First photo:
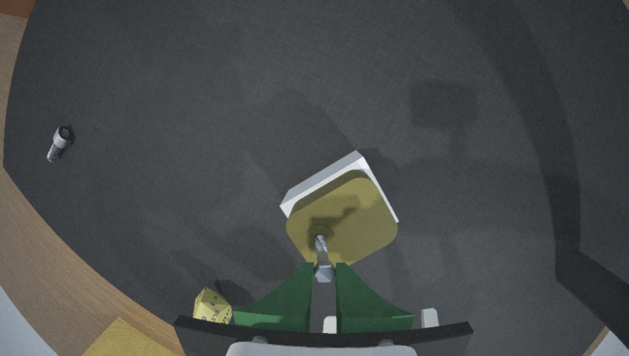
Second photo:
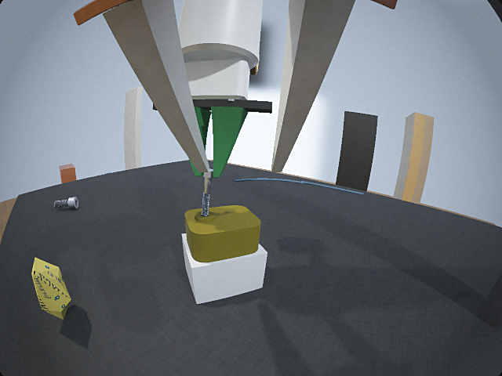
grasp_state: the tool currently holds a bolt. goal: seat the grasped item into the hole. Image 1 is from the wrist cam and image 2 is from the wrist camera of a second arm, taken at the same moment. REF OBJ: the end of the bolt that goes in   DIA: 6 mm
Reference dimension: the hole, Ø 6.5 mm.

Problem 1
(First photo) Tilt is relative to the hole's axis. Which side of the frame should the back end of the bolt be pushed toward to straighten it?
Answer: Left
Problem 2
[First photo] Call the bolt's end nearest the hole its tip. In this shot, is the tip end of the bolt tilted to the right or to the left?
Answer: It's tilted to the left.
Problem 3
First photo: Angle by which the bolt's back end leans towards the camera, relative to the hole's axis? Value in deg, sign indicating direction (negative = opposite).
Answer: 1
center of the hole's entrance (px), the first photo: (319, 239)
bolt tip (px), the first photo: (319, 239)
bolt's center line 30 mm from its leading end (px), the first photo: (323, 265)
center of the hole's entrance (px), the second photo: (204, 215)
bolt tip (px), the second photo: (205, 214)
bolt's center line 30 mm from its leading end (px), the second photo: (208, 180)
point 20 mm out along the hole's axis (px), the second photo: (204, 192)
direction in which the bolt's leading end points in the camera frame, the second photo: [-0.16, 0.94, 0.29]
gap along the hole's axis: 0.4 mm
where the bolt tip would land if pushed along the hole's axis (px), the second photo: (205, 215)
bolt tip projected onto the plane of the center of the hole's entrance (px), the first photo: (320, 239)
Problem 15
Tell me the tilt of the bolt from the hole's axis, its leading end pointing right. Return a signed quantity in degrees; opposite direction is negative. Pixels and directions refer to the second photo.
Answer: -5
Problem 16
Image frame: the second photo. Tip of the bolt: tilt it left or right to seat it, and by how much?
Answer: Right by 5°
